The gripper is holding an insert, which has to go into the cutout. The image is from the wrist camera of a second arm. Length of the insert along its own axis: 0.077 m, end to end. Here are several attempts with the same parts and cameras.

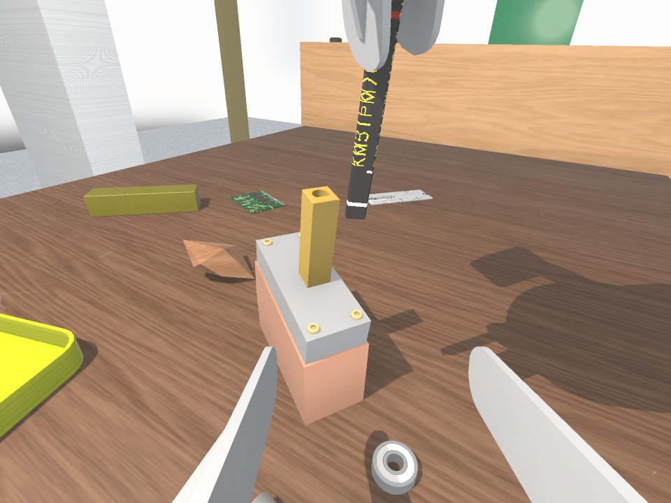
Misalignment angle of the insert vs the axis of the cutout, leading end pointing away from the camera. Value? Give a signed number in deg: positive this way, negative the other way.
0
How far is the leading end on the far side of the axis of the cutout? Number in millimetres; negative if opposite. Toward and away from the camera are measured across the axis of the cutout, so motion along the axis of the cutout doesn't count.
-29.2
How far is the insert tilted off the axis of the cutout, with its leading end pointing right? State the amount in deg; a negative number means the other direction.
0
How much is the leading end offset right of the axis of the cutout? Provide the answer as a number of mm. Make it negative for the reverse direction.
15.3
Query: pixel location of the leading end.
(355, 216)
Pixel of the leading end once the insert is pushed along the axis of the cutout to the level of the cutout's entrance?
(352, 233)
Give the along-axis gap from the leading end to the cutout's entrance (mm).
7.9

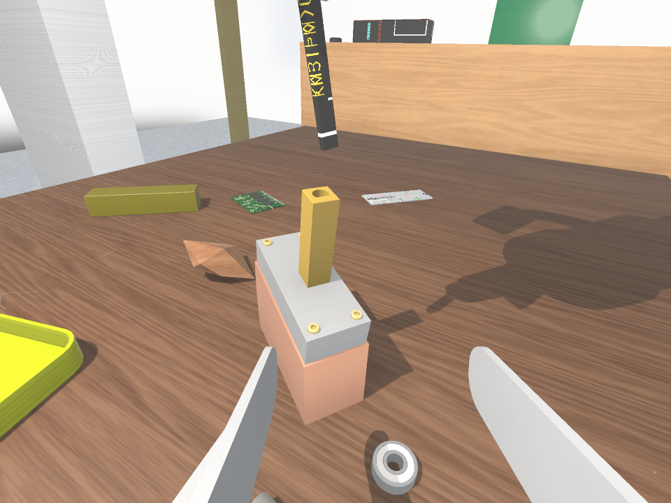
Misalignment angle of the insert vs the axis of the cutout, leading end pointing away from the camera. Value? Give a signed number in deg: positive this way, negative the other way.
-4
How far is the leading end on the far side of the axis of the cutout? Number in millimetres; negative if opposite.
0.6
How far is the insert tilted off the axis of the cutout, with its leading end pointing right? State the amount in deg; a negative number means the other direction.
13
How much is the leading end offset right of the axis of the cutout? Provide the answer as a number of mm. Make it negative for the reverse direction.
2.0
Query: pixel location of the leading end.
(329, 147)
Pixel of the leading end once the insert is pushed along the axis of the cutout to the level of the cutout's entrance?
(325, 193)
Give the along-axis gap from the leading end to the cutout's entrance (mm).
22.0

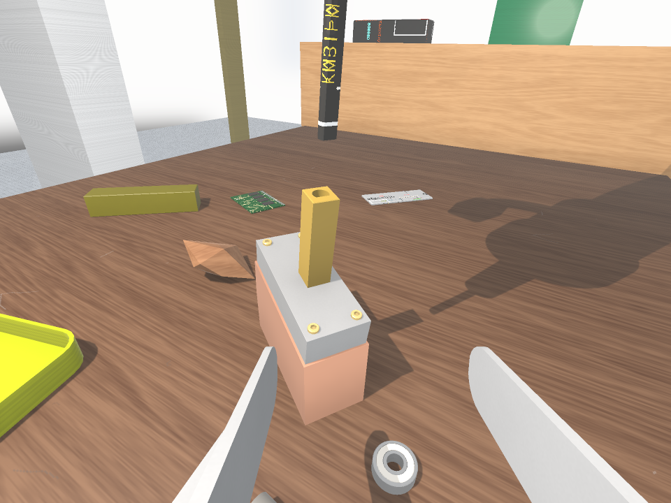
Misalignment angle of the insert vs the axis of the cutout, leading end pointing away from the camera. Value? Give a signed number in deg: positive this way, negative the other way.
-5
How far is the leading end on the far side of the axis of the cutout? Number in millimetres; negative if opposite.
-1.4
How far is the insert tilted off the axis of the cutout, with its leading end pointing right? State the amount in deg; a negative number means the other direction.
1
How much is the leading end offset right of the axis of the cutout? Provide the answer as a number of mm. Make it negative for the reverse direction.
0.7
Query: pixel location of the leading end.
(327, 138)
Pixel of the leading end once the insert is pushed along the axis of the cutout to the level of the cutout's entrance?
(322, 195)
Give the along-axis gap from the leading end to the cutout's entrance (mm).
26.5

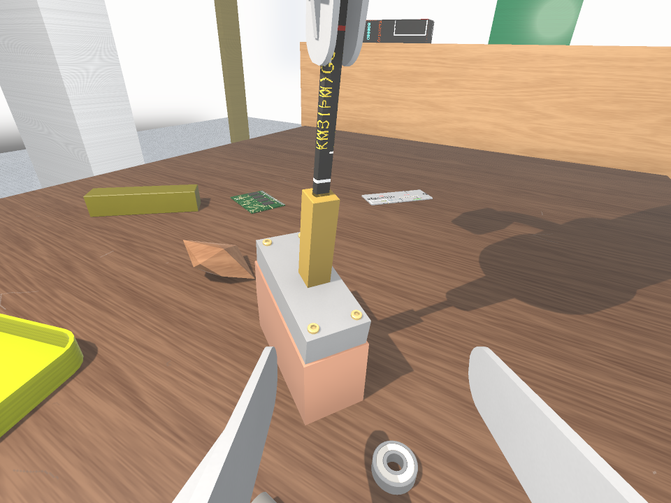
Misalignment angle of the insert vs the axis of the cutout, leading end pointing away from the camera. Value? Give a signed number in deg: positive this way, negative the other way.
0
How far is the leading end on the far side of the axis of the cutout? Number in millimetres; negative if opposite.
0.0
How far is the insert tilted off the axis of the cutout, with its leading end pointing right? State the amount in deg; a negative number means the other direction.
0
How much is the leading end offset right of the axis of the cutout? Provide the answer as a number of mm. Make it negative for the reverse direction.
0.0
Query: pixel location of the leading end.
(321, 191)
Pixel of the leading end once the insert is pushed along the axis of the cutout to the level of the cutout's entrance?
(320, 193)
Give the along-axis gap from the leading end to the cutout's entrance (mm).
1.3

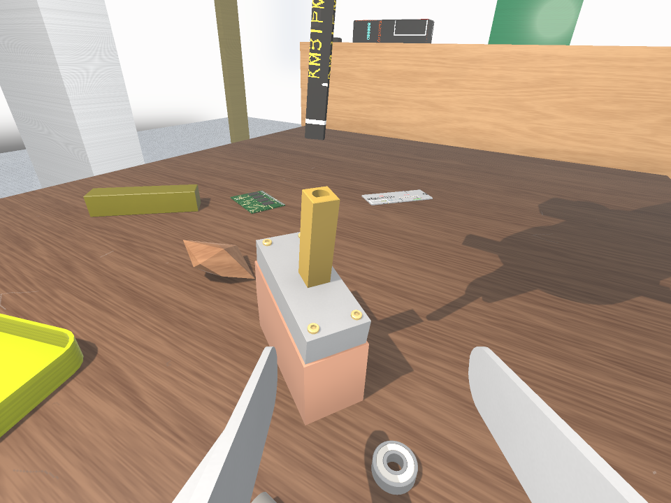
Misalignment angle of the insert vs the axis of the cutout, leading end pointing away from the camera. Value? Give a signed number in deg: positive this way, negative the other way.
-9
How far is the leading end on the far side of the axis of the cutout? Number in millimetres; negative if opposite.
-8.9
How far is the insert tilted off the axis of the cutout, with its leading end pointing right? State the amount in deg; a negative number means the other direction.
0
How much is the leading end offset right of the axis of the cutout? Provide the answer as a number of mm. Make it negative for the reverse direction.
-4.3
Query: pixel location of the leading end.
(314, 138)
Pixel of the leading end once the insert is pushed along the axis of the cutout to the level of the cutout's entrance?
(310, 202)
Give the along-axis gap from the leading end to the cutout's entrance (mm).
28.9

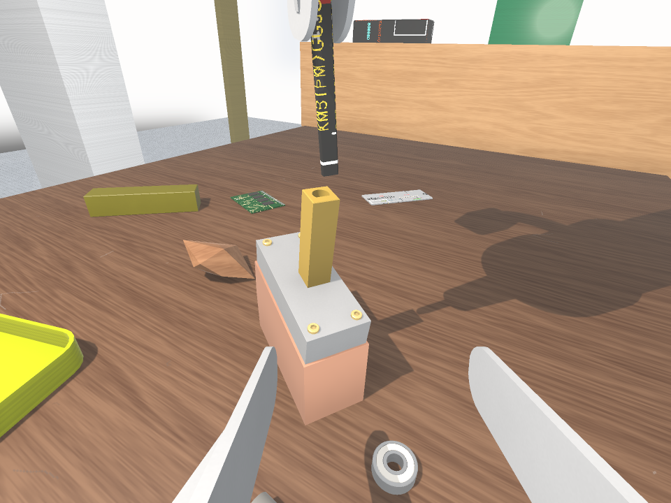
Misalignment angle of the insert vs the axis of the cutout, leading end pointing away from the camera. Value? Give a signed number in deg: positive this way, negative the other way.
5
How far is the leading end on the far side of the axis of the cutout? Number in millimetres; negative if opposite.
3.5
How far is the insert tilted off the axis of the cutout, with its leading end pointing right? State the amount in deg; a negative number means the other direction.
8
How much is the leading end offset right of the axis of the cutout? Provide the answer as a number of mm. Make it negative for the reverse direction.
3.3
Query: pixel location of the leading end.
(329, 173)
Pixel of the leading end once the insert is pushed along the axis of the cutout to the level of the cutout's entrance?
(328, 191)
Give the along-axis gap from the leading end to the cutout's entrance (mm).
9.1

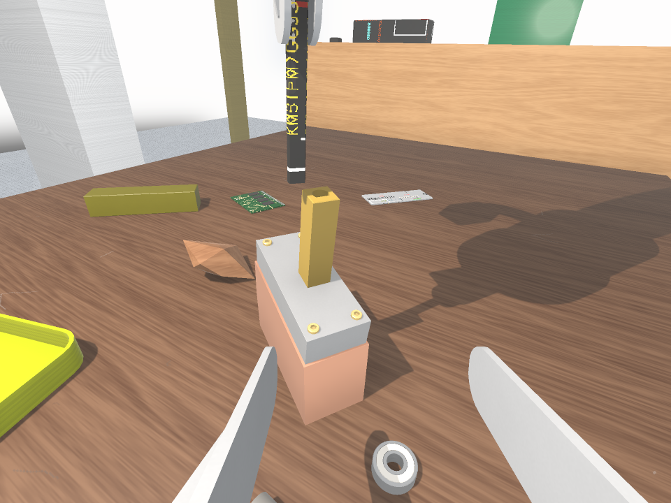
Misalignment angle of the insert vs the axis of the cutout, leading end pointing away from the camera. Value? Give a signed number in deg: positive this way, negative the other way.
-3
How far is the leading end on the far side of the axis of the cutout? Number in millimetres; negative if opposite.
-2.4
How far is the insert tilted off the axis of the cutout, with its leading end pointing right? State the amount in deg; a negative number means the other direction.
2
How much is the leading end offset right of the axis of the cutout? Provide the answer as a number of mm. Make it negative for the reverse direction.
-11.4
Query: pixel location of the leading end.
(296, 181)
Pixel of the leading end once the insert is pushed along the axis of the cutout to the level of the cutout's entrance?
(295, 194)
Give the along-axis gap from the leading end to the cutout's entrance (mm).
6.6

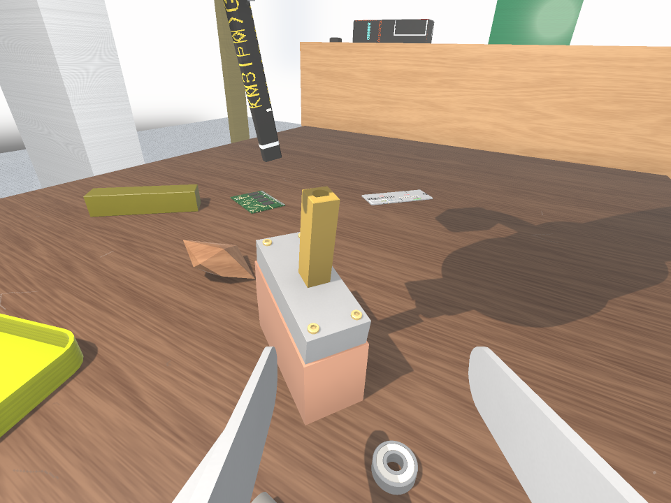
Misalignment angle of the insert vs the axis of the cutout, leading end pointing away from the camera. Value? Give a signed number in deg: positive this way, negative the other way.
4
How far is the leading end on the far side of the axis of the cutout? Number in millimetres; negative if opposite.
-6.8
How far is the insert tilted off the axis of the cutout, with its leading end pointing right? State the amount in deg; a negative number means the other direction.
11
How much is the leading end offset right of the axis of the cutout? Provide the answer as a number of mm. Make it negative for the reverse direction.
-21.4
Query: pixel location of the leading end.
(272, 157)
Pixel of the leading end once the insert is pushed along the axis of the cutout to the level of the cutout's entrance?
(272, 198)
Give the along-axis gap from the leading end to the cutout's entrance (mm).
18.9
